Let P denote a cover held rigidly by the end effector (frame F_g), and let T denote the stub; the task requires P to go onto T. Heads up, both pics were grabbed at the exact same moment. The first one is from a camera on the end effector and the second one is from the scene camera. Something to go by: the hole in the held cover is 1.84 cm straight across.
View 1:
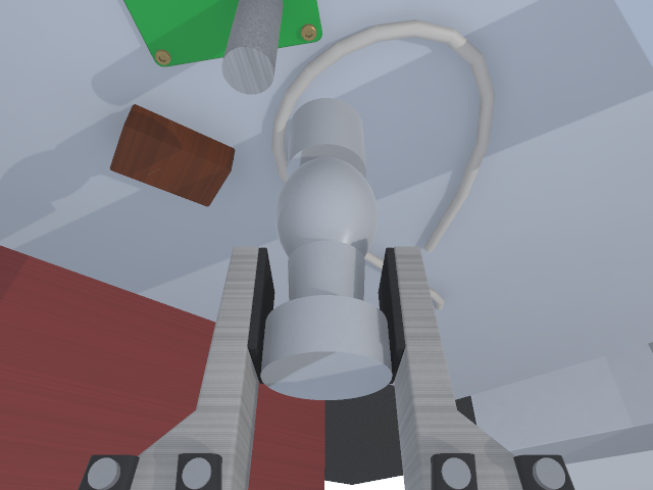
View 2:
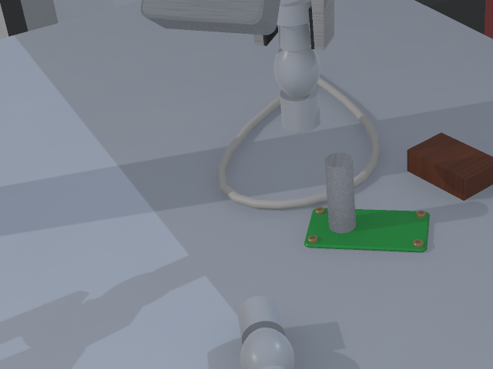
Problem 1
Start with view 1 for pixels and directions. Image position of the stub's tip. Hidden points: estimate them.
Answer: (248, 71)
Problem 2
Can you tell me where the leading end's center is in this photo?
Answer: (326, 129)
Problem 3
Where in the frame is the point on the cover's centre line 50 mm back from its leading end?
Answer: (326, 250)
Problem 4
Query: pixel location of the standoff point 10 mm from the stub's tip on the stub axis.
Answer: (244, 89)
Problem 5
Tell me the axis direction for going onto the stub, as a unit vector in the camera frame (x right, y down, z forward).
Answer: [0.00, -0.79, 0.61]
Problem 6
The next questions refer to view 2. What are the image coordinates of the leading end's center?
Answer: (301, 123)
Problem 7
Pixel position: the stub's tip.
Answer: (338, 159)
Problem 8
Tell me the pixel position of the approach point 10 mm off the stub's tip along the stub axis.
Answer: (337, 145)
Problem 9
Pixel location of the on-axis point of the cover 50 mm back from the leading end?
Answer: (295, 50)
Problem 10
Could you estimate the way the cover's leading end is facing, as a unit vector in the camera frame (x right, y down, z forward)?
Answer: [0.10, 0.84, 0.54]
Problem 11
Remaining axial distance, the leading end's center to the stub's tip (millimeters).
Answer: 17.7 mm
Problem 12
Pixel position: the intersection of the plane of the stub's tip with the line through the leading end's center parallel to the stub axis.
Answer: (303, 147)
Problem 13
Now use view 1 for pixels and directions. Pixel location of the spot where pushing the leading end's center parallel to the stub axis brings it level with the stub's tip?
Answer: (326, 97)
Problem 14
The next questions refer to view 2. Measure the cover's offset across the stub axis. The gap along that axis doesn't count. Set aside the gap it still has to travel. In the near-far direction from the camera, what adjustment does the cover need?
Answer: Move it nearer the camera.
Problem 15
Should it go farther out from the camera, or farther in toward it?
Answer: Farther in toward the camera, 18.2 mm.
